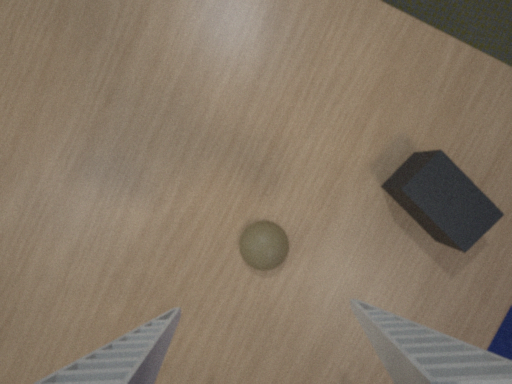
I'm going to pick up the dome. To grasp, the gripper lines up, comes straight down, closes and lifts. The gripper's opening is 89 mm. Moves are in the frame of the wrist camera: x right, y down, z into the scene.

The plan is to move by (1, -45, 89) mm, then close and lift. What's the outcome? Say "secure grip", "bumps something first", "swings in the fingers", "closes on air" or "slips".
closes on air

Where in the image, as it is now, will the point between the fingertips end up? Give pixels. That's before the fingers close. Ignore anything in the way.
(264, 211)

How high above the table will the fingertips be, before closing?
14 mm

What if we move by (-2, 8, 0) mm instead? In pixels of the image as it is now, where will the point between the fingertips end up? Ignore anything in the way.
(262, 322)

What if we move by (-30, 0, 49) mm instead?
(218, 280)

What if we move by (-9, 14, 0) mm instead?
(249, 334)

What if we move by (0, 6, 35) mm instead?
(264, 297)

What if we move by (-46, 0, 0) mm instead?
(178, 307)

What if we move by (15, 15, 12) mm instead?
(291, 325)
